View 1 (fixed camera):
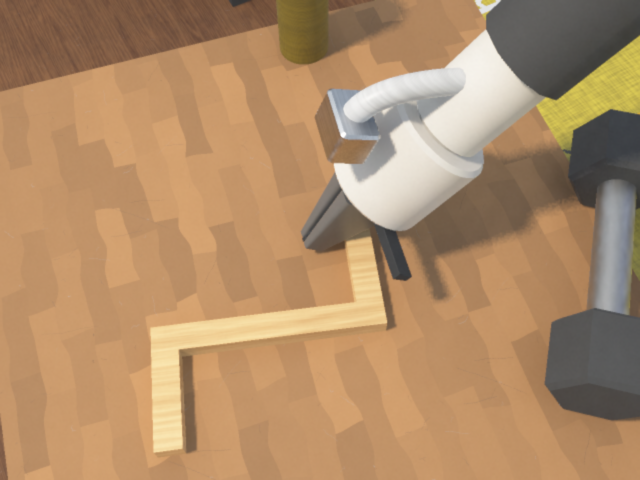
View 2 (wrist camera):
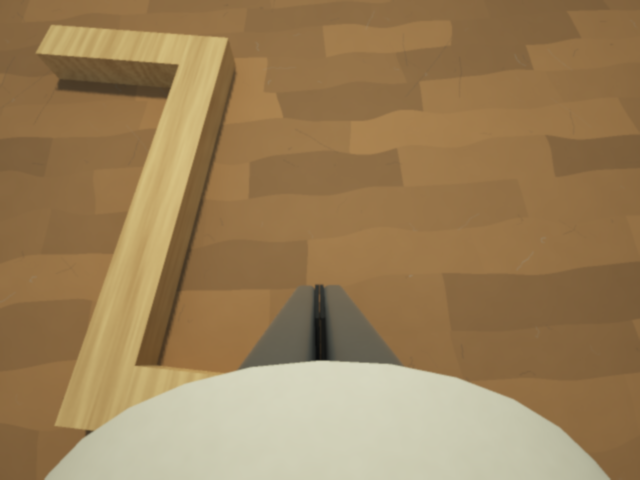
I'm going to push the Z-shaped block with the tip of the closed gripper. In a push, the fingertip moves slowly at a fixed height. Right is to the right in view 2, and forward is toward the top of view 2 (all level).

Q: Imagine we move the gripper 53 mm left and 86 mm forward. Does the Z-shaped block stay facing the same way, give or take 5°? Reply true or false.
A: false

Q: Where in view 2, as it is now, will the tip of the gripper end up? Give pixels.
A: (188, 91)

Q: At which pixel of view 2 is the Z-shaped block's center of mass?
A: (169, 197)
